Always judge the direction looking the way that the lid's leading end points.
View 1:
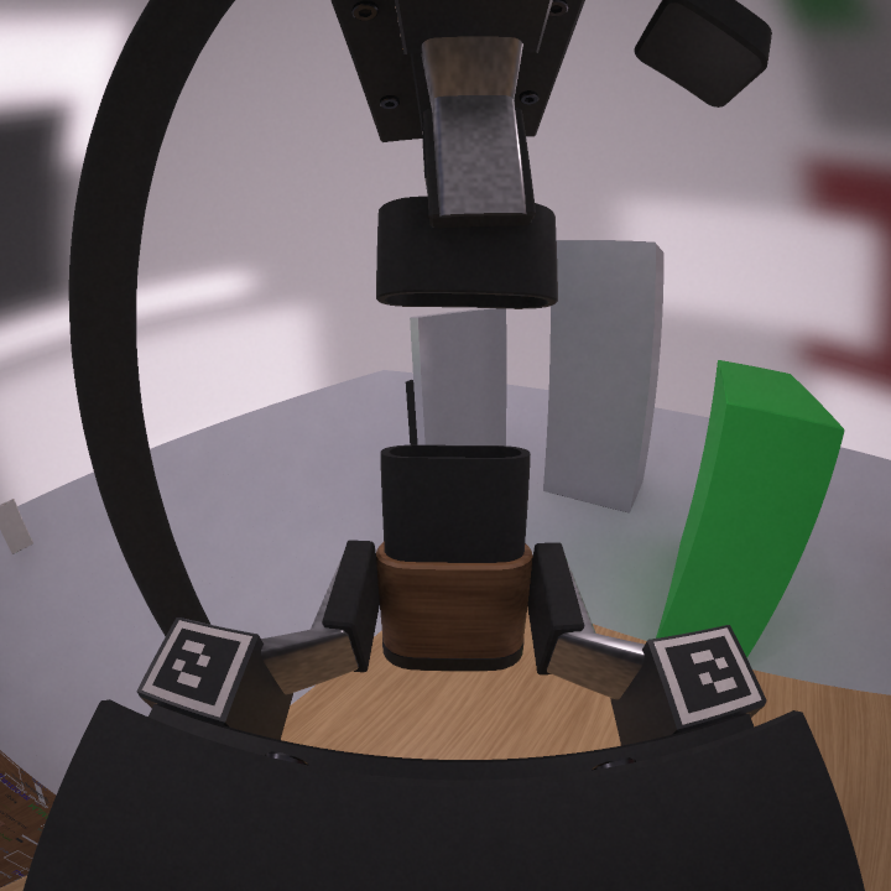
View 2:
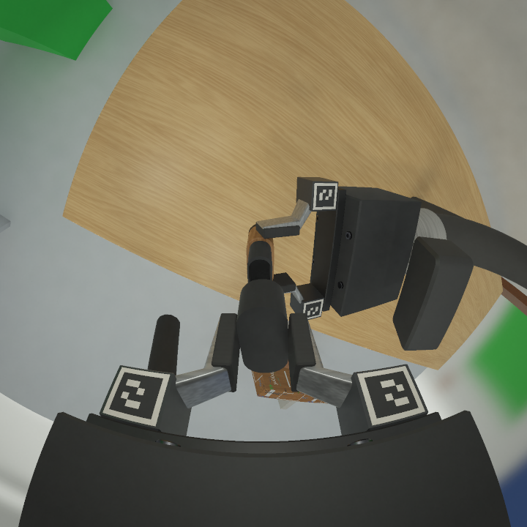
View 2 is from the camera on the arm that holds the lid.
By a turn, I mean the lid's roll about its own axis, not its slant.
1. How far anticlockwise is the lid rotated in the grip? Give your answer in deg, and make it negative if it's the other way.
+4
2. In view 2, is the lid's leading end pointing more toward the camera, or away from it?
Away
